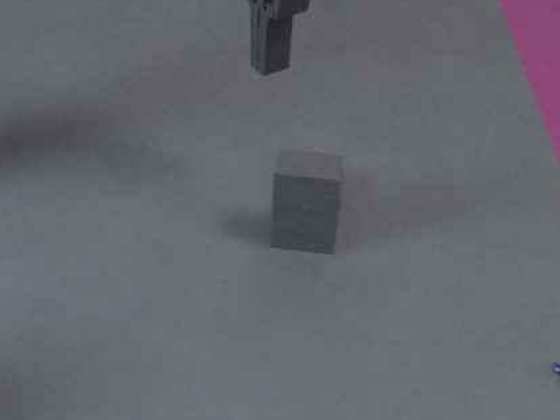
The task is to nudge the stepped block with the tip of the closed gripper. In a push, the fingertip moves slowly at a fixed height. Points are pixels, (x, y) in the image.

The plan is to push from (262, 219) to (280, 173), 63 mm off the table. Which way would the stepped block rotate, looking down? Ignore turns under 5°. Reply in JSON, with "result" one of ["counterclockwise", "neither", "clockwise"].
{"result": "clockwise"}
